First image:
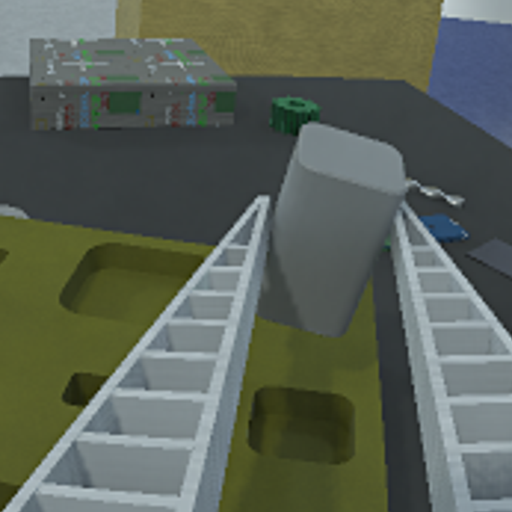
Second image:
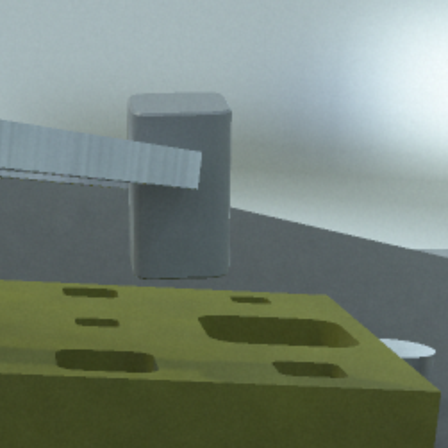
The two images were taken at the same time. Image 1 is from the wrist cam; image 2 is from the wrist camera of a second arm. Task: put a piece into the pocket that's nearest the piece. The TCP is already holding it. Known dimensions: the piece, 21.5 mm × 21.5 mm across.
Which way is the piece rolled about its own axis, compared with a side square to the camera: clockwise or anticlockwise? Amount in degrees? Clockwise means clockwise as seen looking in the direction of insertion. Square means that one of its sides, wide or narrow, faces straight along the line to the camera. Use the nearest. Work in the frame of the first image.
Anticlockwise, 9°
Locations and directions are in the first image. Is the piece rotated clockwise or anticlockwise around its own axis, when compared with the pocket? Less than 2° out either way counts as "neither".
neither
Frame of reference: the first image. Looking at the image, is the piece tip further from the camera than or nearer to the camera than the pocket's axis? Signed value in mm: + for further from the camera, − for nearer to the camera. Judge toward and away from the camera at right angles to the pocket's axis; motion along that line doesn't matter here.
15
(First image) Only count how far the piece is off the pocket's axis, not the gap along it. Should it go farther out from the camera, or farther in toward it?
Farther in toward the camera, 15 mm.
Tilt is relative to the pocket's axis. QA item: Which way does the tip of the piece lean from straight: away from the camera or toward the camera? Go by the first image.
The tip leans 4° away from the camera.
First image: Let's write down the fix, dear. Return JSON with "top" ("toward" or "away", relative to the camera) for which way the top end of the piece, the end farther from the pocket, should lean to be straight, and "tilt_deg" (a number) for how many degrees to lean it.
{"top": "away", "tilt_deg": 4}
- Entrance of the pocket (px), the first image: (302, 423)
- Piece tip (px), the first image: (300, 299)
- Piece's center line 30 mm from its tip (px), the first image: (343, 182)
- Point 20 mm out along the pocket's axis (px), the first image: (315, 351)
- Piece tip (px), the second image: (178, 264)
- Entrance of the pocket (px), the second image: (106, 360)
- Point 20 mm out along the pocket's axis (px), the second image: (110, 272)
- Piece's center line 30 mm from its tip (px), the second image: (178, 132)
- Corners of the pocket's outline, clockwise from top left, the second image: (55, 348), (152, 352), (160, 373), (56, 369)
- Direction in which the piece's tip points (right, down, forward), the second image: [0.01, 0.89, 0.45]
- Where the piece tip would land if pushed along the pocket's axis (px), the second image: (172, 359)
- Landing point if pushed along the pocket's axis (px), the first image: (288, 376)
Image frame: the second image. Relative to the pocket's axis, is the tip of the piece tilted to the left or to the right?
Right
